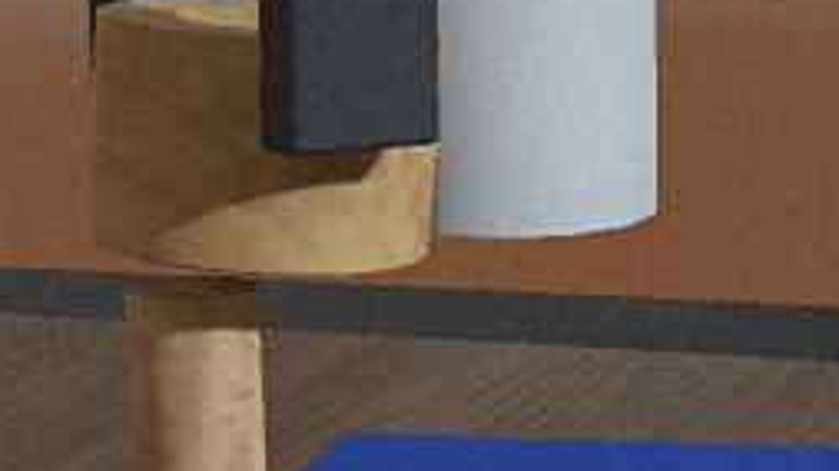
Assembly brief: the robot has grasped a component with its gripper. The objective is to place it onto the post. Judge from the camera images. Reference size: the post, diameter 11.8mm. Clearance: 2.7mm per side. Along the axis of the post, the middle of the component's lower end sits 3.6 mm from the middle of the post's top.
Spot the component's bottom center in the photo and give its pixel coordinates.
(256, 242)
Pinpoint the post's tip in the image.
(191, 287)
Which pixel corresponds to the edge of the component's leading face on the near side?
(260, 276)
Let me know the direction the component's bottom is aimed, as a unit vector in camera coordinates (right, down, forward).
[-0.06, 0.96, 0.26]
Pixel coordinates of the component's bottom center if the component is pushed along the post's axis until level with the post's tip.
(258, 281)
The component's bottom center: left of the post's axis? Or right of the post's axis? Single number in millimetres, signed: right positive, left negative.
6.1
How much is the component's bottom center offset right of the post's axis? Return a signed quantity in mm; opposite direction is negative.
6.1
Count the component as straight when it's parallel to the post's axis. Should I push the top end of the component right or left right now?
Left
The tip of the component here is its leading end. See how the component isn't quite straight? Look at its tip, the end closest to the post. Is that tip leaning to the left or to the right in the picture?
Left
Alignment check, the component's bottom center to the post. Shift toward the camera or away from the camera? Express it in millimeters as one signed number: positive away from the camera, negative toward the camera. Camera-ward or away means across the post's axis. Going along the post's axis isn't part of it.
-1.1
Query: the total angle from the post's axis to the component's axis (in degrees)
6°
